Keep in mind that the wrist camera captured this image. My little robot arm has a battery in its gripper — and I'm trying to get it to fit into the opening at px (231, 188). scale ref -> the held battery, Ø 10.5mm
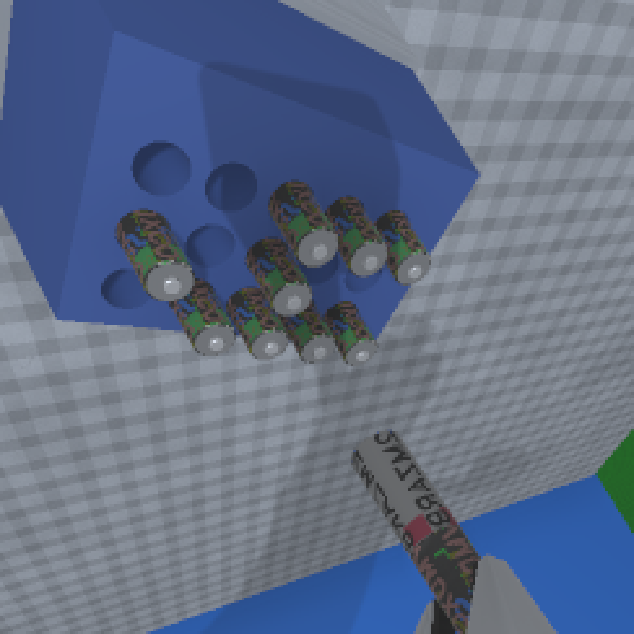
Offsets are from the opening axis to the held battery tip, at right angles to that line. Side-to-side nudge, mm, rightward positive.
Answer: 0.8 mm
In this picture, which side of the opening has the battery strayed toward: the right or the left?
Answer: It has strayed toward the left.
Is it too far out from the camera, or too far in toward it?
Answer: Too far in toward the camera, 5.6 mm.
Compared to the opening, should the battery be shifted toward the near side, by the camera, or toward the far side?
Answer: Toward the far side, 5.6 mm.
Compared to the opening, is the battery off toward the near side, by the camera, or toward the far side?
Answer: Toward the near side, 5.6 mm.
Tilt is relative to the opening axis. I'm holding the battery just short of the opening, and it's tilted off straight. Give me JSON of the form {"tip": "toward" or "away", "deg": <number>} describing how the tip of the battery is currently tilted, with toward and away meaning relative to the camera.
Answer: {"tip": "away", "deg": 3}
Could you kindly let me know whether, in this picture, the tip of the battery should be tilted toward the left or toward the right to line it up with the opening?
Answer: The tip should be tilted toward the right.
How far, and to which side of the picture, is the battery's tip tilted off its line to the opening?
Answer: 3° to the left
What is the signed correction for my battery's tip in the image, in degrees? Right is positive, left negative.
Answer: 3°
